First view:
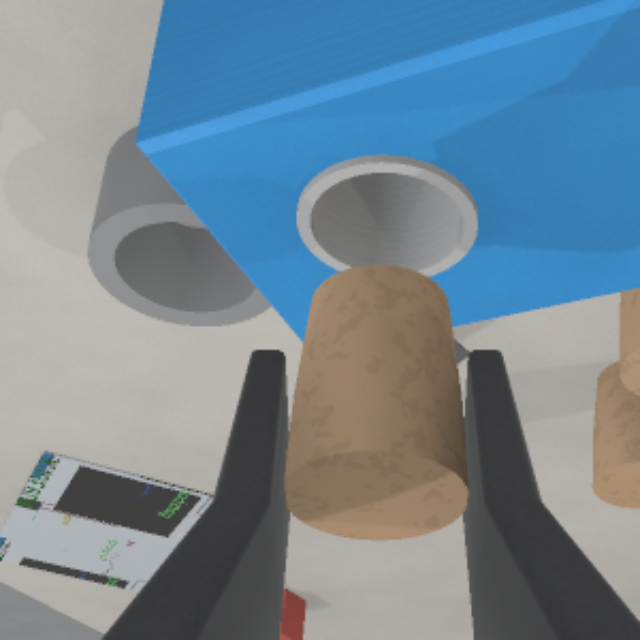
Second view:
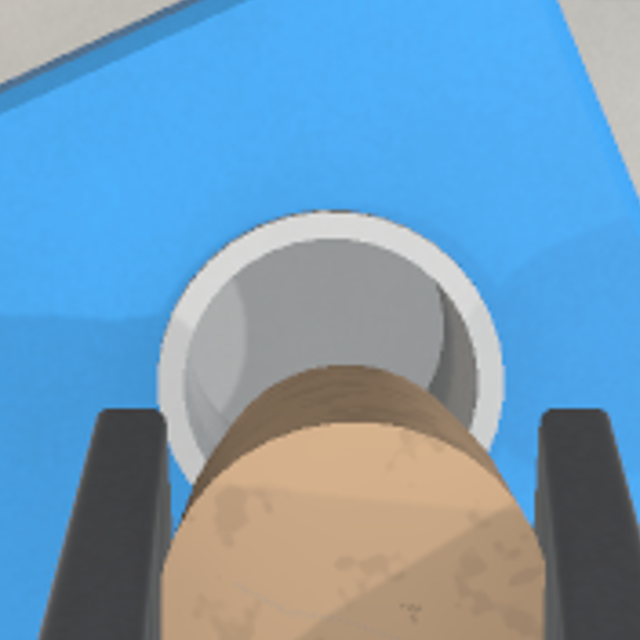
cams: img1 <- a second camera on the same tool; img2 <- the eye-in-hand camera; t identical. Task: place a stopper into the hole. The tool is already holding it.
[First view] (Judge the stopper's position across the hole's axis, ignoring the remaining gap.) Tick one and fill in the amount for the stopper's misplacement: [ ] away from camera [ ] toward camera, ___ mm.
Toward camera, 4.8 mm
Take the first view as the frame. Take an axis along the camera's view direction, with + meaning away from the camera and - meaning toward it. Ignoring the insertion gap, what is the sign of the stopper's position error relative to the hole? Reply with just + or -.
-
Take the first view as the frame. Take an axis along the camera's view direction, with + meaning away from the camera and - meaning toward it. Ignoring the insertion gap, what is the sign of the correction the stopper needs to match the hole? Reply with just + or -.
+
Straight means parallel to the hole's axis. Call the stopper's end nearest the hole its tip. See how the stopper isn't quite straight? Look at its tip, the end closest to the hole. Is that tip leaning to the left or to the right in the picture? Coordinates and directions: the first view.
Left
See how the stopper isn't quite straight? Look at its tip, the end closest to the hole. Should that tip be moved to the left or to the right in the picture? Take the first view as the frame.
Right
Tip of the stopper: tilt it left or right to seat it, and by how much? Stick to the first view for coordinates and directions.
Right by 2°
